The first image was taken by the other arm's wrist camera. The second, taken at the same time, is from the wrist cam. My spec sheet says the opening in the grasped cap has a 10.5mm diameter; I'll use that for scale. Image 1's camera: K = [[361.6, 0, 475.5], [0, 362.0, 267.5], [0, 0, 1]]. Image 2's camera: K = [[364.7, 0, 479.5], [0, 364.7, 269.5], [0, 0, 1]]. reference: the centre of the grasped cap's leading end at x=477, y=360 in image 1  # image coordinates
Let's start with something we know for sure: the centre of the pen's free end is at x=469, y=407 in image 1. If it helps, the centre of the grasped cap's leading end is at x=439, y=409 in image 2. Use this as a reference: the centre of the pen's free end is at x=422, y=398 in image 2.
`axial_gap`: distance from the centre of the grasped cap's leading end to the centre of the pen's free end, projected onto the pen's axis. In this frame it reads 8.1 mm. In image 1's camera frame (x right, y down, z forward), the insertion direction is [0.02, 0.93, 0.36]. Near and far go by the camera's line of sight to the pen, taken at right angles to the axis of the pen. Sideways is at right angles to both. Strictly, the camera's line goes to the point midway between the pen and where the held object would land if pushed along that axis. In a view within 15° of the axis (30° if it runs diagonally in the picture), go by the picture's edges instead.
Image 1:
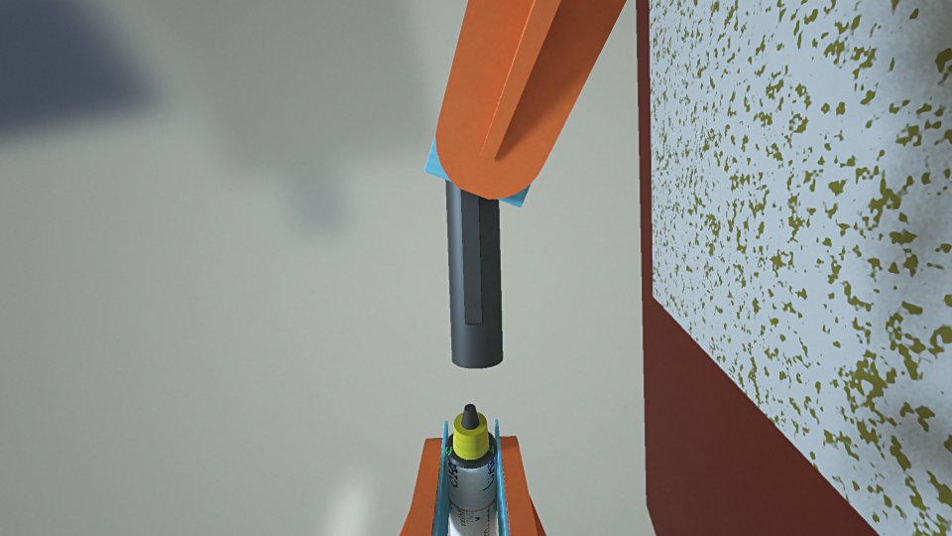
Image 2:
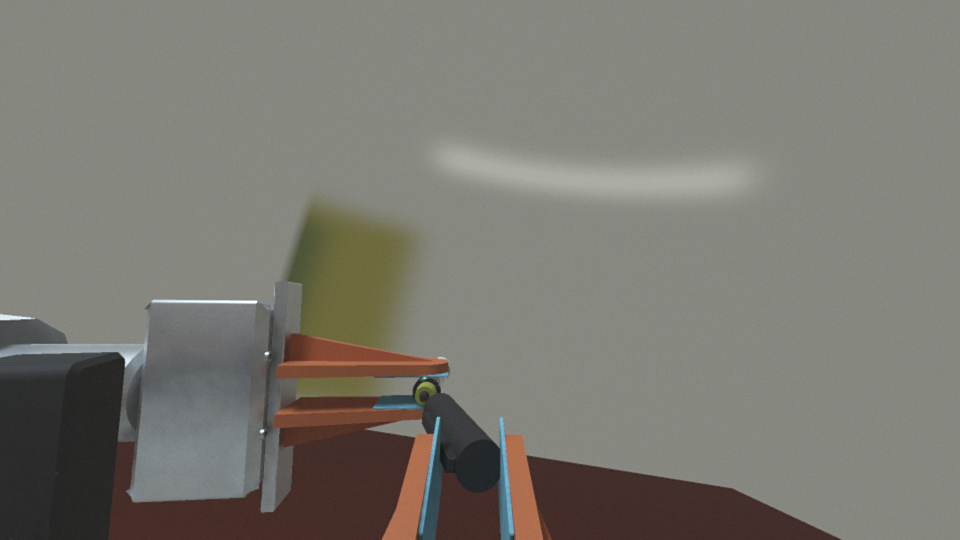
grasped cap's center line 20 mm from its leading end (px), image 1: x=475, y=284
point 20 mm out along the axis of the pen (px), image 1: x=467, y=338
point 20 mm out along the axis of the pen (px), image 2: x=415, y=412
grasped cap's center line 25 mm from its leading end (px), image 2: x=453, y=428
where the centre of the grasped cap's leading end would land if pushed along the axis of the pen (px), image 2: x=441, y=404
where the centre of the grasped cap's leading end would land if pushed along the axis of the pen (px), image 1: x=478, y=385
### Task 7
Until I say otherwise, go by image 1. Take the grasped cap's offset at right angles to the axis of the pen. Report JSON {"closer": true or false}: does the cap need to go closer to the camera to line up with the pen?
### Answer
{"closer": true}
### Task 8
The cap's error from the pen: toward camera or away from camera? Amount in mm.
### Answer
Away from camera, 8.2 mm.
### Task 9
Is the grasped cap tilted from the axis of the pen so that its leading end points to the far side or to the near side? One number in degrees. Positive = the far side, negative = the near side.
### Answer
-17
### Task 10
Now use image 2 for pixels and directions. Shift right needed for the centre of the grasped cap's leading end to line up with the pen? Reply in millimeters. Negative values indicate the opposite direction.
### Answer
-8.4
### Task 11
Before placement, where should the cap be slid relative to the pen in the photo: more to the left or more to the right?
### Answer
It should be slid more to the left.
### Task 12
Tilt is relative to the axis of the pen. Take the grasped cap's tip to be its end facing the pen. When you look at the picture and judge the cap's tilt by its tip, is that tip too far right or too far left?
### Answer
The tip is too far left.
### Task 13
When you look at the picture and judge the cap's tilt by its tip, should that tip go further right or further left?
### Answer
The tip should go further right.
